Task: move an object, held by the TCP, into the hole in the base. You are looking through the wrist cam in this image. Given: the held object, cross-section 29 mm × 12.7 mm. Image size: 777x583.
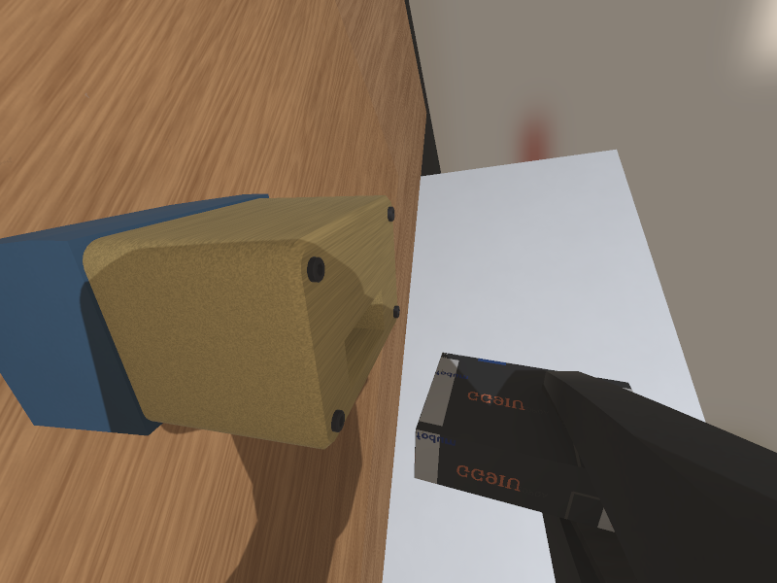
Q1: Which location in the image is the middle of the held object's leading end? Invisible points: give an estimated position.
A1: (429, 407)
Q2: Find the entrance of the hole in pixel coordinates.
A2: (367, 334)
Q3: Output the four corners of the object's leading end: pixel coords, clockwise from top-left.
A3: (442, 352), (439, 391), (413, 477), (415, 429)
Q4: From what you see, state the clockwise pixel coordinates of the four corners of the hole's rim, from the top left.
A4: (381, 289), (384, 329), (350, 391), (344, 340)
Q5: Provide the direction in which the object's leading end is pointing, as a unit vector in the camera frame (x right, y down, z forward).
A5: [-0.95, -0.11, 0.28]
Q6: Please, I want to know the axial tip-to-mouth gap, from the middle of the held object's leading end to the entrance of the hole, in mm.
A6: 17.6 mm
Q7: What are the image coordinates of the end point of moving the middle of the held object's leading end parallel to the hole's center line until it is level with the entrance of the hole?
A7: (358, 398)
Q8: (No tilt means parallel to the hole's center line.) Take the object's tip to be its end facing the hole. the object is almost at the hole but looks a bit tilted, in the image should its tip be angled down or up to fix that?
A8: its tip should be angled down.
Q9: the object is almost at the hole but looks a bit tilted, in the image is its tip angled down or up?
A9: its tip is angled up.
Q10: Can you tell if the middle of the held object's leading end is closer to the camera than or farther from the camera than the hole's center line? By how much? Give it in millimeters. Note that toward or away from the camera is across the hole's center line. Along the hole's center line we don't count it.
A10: Closer, 1.6 mm
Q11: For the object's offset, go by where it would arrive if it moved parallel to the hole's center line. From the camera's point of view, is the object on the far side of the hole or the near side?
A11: The near side
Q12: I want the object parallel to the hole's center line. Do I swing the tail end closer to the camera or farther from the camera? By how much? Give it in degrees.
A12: Farther, 1°
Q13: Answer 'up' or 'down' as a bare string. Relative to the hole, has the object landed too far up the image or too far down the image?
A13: down
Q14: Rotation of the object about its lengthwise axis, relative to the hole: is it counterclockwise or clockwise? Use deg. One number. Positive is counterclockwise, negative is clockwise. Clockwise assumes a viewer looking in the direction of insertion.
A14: -1
